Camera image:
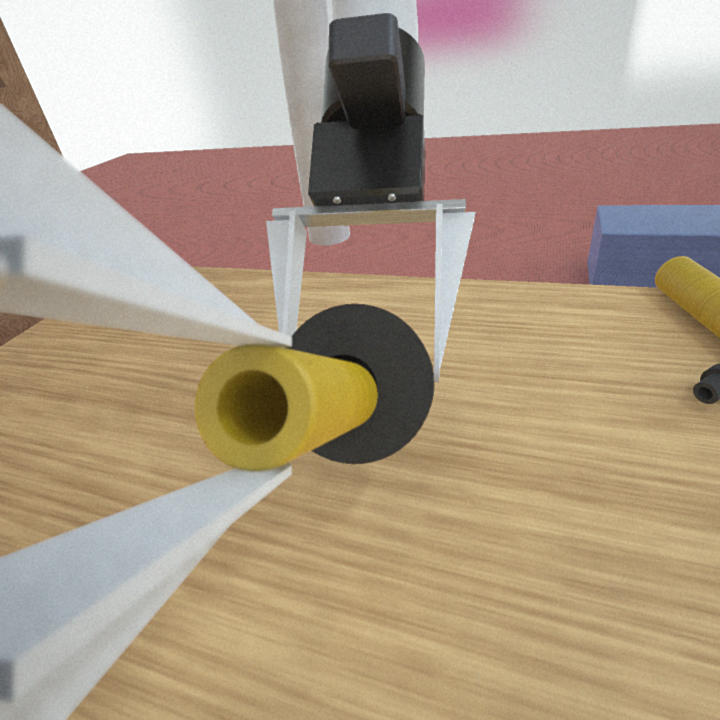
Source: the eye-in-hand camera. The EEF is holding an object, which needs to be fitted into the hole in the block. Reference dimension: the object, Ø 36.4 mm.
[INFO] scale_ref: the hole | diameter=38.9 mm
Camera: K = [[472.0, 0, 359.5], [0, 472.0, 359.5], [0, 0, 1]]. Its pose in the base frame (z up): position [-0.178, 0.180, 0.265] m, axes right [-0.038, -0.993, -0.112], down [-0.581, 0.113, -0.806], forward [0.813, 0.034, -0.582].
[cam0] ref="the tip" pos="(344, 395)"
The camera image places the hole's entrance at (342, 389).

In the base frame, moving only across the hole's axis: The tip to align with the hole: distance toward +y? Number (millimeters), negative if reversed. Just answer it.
0.8

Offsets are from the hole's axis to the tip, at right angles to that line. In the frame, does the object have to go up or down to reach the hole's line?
It has to go up in the frame.

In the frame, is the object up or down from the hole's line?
It's down from the line in the frame.

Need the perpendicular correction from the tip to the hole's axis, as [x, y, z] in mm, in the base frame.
[2.0, 0.8, 2.2]

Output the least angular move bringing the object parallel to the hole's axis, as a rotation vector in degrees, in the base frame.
[0, 0, 0]

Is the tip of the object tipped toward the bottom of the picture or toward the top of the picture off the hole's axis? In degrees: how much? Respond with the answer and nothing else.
Down, 0.2°
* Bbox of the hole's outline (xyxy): [308, 354, 377, 425]
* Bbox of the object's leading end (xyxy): [312, 362, 377, 428]
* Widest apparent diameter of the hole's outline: 71 px
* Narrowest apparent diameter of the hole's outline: 69 px
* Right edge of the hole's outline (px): (377, 390)
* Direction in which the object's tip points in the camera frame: [0.17, 0.05, 0.98]
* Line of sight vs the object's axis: 11.9°
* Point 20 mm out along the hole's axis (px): (334, 390)
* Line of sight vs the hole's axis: 12.1°

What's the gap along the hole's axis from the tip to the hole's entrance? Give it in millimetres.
Can't tell exactly from nearly end-on: roughly 0 to 17 mm. A side view would settle it.
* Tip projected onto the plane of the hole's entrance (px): (344, 395)
